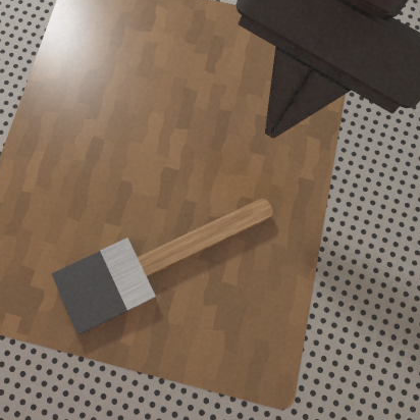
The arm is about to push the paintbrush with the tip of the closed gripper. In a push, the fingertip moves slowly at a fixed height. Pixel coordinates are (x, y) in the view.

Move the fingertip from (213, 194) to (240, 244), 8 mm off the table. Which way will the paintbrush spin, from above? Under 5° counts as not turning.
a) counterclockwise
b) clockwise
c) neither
b
